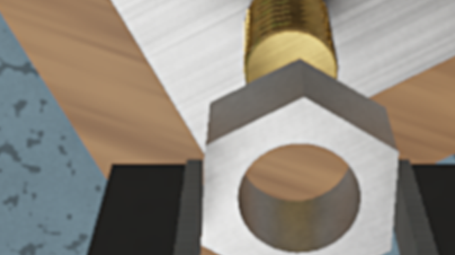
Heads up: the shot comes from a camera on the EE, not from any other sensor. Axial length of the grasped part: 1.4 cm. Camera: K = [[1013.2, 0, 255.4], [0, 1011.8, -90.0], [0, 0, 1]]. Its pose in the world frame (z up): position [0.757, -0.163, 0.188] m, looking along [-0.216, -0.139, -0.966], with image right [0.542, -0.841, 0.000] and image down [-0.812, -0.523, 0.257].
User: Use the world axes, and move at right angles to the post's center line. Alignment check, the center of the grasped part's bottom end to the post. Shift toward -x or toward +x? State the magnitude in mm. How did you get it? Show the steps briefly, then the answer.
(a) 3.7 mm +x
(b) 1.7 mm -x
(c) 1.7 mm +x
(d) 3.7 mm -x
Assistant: Move to the right ≈ 0.3 mm, along [0.61, -0.79, 0.00]
Move away from the viewer ≈ -4.4 mm, along [-0.79, -0.61, 0.00]
x: 0.3 × 0.61 + -4.4 × -0.79 = 3.7 mm
Final answer: a

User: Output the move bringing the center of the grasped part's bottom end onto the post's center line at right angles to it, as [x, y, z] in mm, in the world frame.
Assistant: [3.7, 2.4, 0.0]

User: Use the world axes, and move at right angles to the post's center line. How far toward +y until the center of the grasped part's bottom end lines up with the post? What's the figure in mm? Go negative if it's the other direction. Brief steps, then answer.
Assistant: Move to the right ≈ 0.3 mm, along [0.61, -0.79, 0.00]
Move away from the viewer ≈ -4.4 mm, along [-0.79, -0.61, 0.00]
y: 0.3 × -0.79 + -4.4 × -0.61 = 2.4 mm
Final answer: 2.4

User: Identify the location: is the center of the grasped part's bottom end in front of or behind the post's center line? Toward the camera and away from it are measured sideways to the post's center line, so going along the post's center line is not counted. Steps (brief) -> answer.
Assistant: Leading end at [295, 149], post at [291, 73]
Gap along the axis ≈ 17.2 mm
Pushed straight on, it lands at [291, 98]
Its miss has a component of 25.1 px away from the viewer
Scale that way ≈ 5.64 px/mm
Offset = 25.1 / 5.64 = 4.5 mm
Final answer: Behind

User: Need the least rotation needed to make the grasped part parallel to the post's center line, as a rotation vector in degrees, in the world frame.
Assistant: [0, 0, 0]

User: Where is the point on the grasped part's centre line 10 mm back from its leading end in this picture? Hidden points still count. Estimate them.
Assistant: [298, 185]

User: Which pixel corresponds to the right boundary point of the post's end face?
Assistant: [335, 70]

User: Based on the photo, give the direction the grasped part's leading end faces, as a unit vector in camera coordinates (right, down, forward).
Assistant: [0.00, -0.26, 0.97]
